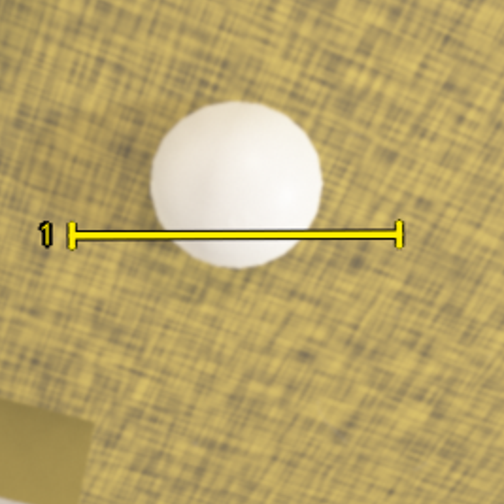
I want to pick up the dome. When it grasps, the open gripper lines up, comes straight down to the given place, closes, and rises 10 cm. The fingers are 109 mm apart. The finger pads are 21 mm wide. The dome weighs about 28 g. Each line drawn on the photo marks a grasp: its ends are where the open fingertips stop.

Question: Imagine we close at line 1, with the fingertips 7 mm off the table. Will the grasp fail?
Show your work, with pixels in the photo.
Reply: Open fingertips: (72, 235) and (399, 234)
Way in: clear.
The fingers overlap it by 20 mm from their tips.
Width at the pads: 52 mm
Once gripped, the pads press on it about 15° from head-on.
Weight: about 28 g
Center of mass: (236, 196), 15 mm horizontally from the middle of where it's gripped
The pads can hold that.
Answer: No.
